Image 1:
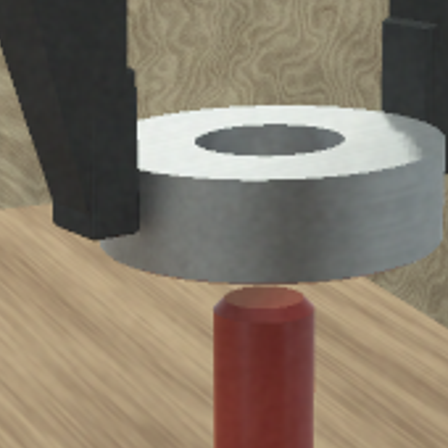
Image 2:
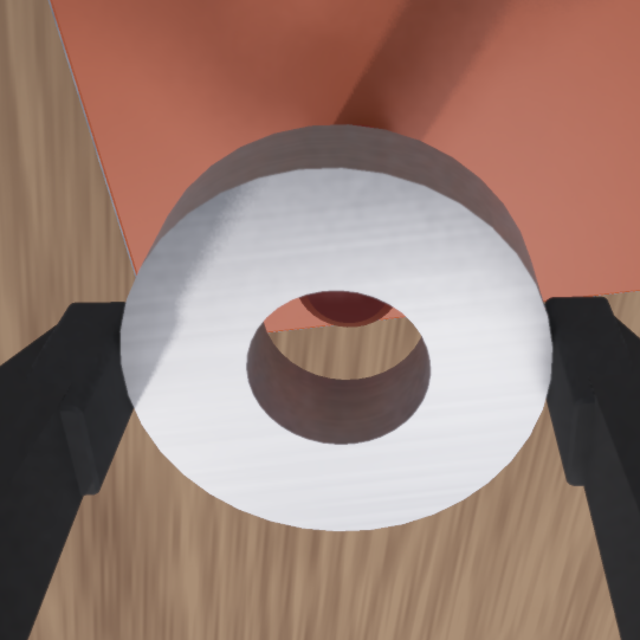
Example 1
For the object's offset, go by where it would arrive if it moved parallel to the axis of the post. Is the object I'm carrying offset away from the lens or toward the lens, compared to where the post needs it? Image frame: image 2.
It's offset toward the lens.
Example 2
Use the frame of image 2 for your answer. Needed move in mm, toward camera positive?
-1.6 mm
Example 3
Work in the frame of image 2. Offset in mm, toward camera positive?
1.6 mm
